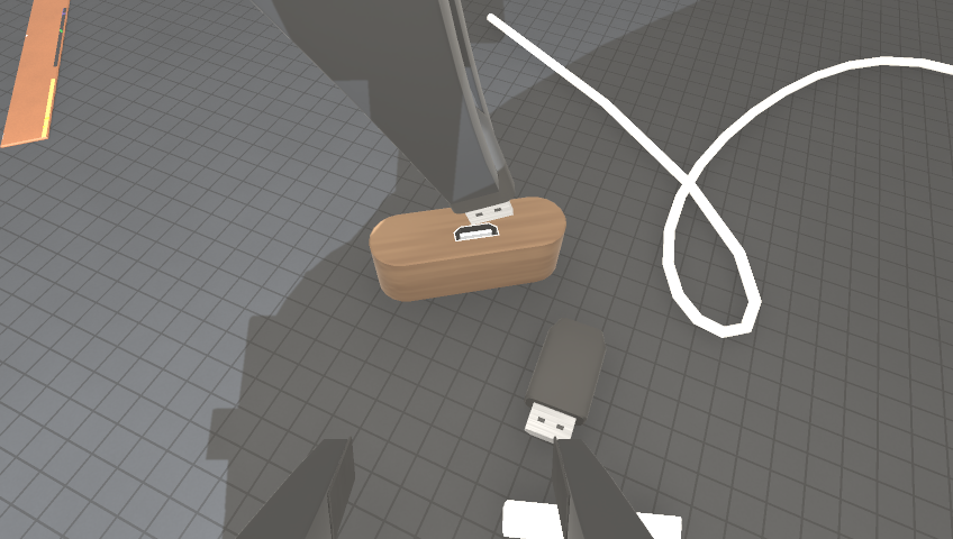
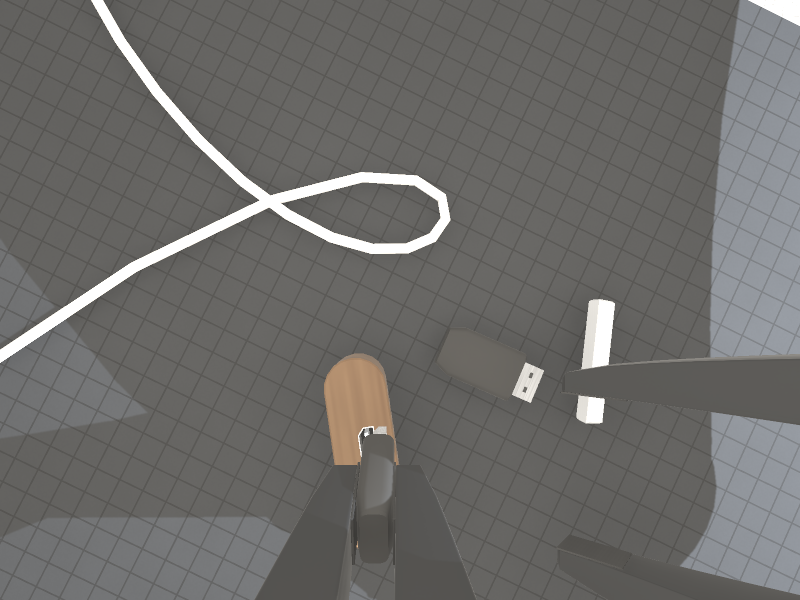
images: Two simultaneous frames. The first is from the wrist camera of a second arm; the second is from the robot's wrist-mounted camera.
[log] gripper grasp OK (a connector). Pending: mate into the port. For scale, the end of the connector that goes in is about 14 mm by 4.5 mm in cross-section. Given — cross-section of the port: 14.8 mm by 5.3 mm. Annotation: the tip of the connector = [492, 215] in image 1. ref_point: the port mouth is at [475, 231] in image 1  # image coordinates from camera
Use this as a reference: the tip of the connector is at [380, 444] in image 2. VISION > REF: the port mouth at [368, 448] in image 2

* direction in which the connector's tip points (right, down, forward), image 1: [0.33, 0.54, 0.78]
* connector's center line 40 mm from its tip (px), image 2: [374, 535]
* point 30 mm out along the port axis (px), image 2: [364, 475]
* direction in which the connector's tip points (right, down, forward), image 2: [0.00, -0.30, 0.95]
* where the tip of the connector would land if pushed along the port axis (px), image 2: [380, 434]
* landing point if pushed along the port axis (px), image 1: [490, 241]
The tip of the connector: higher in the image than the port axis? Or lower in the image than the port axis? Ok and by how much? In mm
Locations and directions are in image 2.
higher, 5 mm
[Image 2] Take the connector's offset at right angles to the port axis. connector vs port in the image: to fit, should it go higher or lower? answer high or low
low
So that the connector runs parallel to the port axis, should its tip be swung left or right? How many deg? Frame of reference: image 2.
left, 2 degrees
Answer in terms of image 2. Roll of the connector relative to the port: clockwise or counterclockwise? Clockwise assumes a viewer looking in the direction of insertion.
clockwise
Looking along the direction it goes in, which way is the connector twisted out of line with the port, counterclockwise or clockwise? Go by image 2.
It's twisted 8° clockwise out of line.
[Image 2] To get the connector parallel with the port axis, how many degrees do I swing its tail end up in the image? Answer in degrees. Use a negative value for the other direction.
20
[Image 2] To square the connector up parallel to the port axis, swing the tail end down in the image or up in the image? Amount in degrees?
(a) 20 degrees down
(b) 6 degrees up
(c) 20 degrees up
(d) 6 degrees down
c
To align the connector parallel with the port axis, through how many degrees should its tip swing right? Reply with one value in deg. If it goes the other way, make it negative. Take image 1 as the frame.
-20
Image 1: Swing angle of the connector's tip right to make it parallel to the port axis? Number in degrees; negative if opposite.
-20
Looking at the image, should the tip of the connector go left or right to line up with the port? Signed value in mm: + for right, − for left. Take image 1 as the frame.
-5
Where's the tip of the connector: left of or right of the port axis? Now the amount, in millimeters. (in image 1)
right, 5 mm
